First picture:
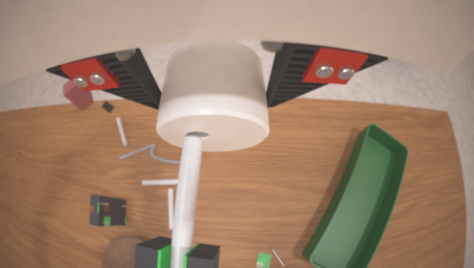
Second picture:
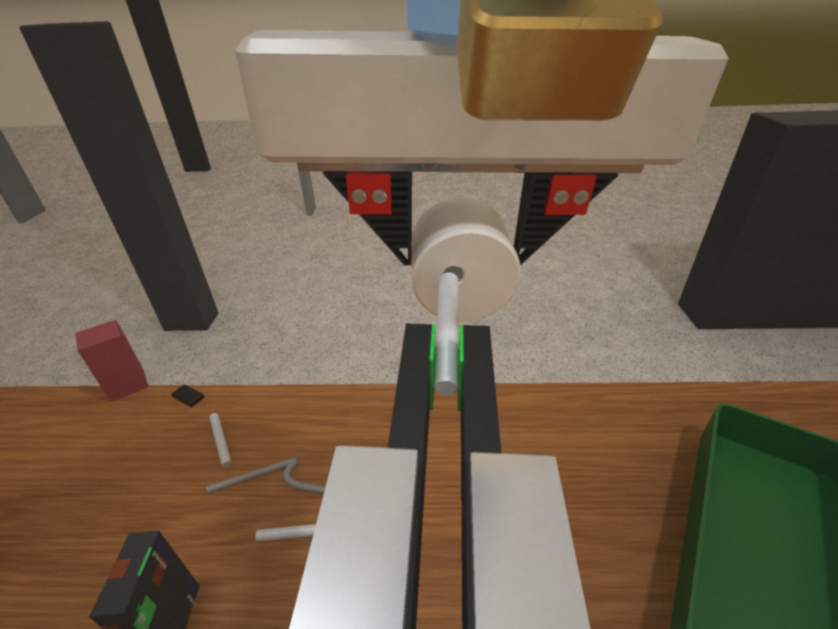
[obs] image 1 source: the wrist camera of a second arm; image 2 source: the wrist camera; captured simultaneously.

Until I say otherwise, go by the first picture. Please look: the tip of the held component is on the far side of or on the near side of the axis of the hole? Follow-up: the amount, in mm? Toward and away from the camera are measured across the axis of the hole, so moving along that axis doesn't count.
1.8 mm to the far side
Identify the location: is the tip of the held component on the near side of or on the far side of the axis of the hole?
far side
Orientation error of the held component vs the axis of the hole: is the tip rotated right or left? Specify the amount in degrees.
5° right
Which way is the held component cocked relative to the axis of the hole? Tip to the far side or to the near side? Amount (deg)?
1° to the near side
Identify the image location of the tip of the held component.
(194, 138)
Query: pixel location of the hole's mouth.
(197, 136)
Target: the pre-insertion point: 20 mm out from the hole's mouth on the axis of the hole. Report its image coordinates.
(196, 185)
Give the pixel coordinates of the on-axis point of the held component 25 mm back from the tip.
(186, 199)
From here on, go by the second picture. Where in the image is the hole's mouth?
(453, 276)
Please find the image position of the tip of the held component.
(448, 279)
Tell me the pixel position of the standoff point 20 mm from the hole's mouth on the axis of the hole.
(457, 303)
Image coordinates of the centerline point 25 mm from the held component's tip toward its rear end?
(447, 315)
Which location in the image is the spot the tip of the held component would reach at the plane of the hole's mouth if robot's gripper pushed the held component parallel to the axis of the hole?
(448, 279)
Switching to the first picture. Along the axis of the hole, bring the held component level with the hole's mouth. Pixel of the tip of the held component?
(194, 137)
